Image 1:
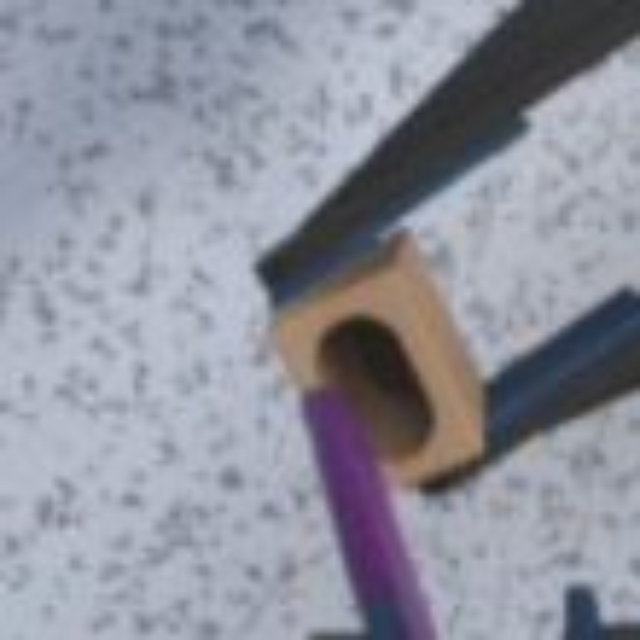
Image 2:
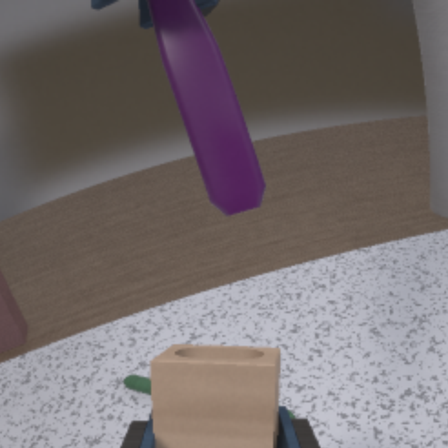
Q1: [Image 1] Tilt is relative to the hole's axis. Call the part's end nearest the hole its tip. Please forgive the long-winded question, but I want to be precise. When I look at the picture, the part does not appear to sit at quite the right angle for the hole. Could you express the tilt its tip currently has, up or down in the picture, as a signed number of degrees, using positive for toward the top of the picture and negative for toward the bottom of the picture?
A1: +12°
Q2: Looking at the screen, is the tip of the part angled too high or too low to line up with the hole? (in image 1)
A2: Too high
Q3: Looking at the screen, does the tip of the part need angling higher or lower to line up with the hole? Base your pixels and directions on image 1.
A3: Lower
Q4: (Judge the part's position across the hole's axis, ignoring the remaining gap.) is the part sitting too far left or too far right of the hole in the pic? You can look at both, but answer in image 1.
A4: too far left
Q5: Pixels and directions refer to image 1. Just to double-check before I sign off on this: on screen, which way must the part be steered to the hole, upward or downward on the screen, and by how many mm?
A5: Downward, 4.8 mm
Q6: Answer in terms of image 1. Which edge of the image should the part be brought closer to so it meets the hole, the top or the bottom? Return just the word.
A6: bottom
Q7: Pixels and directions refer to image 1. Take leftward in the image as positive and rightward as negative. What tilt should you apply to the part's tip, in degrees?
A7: -13°
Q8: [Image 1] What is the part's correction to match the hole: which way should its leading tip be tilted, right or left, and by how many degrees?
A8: Right, 13 degrees
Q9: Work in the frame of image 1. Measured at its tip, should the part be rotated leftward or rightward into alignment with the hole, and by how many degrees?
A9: Rightward, 13°
